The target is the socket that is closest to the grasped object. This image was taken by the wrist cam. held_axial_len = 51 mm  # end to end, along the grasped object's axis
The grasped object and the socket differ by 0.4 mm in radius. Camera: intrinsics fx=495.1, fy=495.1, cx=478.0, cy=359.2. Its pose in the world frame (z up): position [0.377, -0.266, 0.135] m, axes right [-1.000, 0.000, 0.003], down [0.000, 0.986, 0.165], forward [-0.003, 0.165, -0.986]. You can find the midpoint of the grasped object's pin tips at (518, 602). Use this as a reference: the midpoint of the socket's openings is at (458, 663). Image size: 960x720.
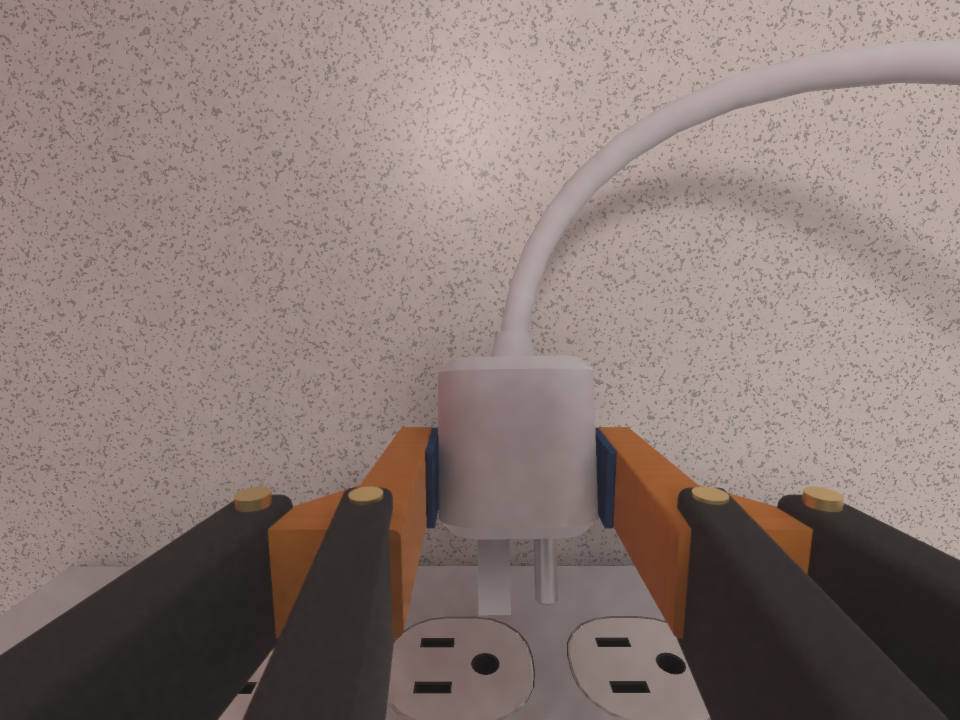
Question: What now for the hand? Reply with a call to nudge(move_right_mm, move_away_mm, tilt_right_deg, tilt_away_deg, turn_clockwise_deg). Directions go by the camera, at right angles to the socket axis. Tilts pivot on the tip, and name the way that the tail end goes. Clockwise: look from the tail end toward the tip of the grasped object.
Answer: nudge(-12.7, 2.5, 1, -14, 0)

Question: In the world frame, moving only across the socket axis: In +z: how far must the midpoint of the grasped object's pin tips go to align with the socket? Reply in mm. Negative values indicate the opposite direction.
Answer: -2.8

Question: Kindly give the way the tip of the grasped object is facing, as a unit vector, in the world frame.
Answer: [-0.01, 0.97, 0.25]

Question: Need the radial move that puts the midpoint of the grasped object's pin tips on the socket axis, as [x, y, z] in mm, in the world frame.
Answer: [12.6, 0.0, -2.8]

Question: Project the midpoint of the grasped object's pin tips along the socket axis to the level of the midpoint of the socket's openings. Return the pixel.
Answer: (517, 673)

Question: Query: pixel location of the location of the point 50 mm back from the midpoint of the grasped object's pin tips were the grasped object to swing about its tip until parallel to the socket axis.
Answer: (521, 366)
